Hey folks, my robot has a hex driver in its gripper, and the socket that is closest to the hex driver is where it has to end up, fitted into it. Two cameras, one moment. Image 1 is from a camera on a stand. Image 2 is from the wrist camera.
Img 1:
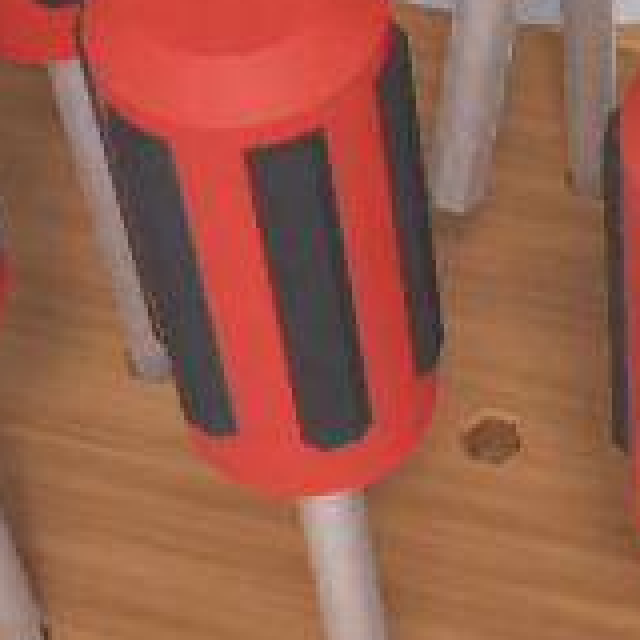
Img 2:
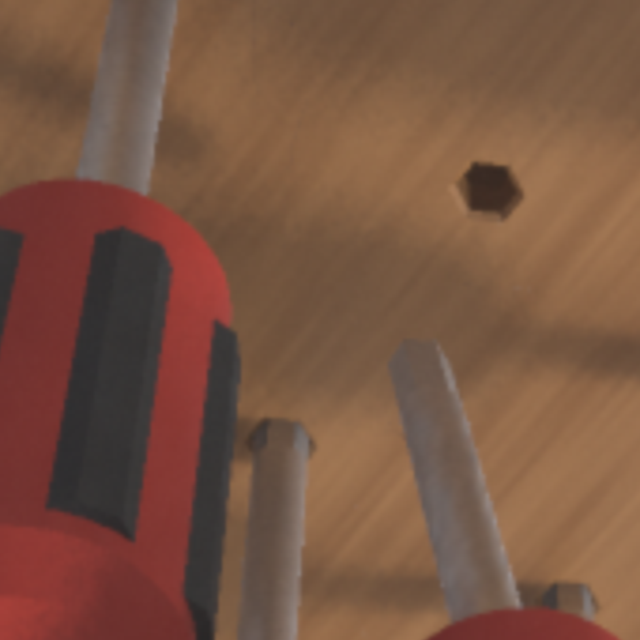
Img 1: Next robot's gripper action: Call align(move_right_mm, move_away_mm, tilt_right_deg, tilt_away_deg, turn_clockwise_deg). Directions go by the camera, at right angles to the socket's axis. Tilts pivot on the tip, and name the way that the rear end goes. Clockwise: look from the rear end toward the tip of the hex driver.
align(1.1, -6.0, -9, 5, 2)
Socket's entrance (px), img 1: (492, 436)
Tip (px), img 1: (455, 193)
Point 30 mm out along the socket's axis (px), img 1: (472, 243)
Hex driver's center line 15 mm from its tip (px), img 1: (472, 91)
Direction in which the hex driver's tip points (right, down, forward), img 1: [-0.17, 0.46, 0.87]
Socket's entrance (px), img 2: (486, 191)
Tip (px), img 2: (418, 362)
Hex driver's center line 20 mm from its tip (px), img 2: (446, 468)
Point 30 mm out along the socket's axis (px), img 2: (490, 366)
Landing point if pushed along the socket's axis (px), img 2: (420, 187)
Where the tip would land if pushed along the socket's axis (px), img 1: (476, 388)
